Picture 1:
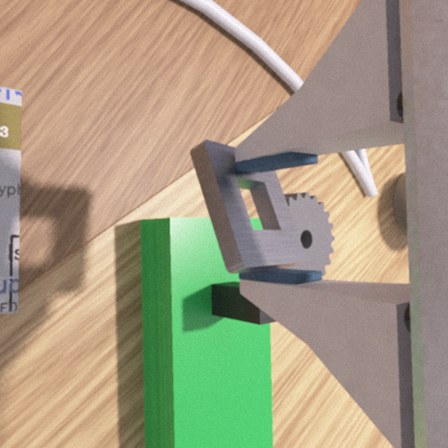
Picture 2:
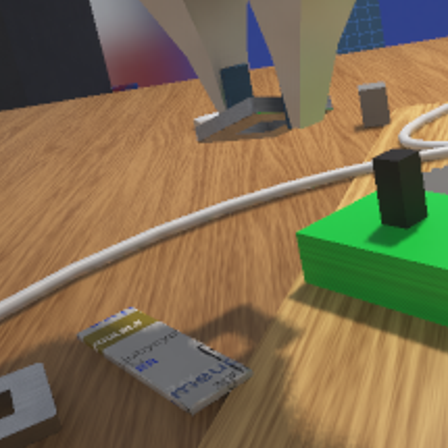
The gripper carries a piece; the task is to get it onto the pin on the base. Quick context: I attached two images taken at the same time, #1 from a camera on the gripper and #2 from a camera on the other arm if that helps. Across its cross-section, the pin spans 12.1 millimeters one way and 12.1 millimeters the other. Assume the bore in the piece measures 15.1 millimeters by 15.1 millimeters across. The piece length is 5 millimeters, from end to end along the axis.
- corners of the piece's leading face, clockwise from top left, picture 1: [187, 148], [256, 164], [292, 267], [226, 274]
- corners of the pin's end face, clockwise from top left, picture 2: [371, 158], [393, 147], [419, 150], [397, 161]
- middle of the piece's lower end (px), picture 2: [266, 126]
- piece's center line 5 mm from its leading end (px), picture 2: [262, 113]
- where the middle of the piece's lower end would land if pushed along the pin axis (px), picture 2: [274, 171]

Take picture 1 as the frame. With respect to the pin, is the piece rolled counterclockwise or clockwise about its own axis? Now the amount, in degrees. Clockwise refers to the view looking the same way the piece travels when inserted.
counterclockwise, 1.1°
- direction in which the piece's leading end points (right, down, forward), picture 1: [-0.71, 0.37, 0.60]
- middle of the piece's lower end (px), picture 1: [243, 212]
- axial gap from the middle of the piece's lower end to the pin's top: 16 mm
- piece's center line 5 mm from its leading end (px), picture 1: [257, 205]

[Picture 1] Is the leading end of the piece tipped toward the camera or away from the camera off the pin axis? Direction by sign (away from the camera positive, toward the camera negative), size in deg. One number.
-11.2

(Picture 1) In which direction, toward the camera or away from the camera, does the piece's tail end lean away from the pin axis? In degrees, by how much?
away, 11.2°

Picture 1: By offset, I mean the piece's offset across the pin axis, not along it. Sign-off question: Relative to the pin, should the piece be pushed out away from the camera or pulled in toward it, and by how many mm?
Out away from the camera, 32 mm

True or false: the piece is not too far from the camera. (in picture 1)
True
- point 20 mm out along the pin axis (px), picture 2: [387, 99]
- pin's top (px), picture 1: [271, 305]
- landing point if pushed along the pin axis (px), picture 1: [206, 214]

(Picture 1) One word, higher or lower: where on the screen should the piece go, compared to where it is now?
lower

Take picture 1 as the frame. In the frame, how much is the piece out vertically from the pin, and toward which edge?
29 mm, toward the top edge

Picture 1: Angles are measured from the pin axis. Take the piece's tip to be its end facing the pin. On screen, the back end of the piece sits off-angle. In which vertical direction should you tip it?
Down

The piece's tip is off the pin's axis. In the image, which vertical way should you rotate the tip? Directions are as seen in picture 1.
Up
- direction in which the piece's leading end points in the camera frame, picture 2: [0.25, 0.96, -0.12]
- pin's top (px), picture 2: [395, 154]

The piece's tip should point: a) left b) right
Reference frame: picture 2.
a

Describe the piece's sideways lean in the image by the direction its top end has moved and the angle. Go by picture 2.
Left, 4.4°
